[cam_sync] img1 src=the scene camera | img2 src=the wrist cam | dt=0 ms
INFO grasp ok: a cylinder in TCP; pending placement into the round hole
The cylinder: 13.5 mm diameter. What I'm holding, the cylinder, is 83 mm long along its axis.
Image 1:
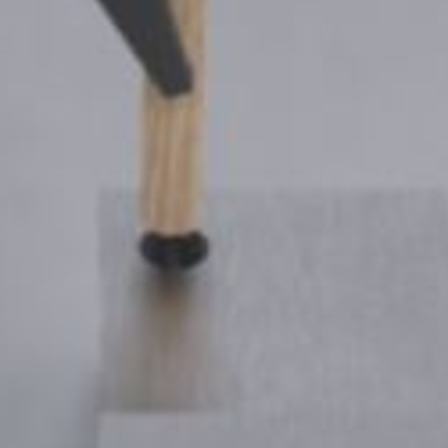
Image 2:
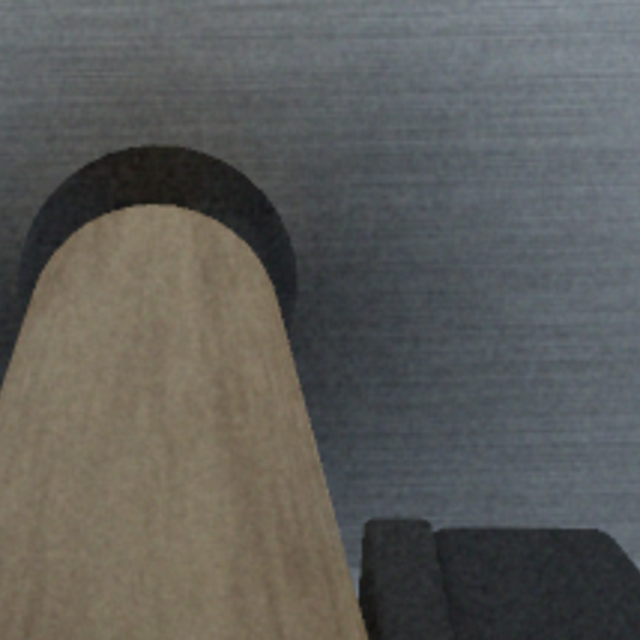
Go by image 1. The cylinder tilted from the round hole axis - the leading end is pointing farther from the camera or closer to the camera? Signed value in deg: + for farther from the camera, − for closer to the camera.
-0.4

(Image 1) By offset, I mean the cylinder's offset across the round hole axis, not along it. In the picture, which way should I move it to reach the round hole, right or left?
right

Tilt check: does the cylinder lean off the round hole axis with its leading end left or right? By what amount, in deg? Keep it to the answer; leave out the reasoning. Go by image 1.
0.0°

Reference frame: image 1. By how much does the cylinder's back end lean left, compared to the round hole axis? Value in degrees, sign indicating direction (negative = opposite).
0.0
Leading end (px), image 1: (171, 216)
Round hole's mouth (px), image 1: (174, 246)
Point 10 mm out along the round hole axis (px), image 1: (175, 210)
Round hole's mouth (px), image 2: (157, 284)
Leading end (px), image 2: (154, 330)
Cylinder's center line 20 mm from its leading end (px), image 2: (151, 436)
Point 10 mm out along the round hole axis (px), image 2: (158, 323)
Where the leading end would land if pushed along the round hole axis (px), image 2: (154, 297)
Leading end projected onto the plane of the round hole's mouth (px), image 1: (170, 246)
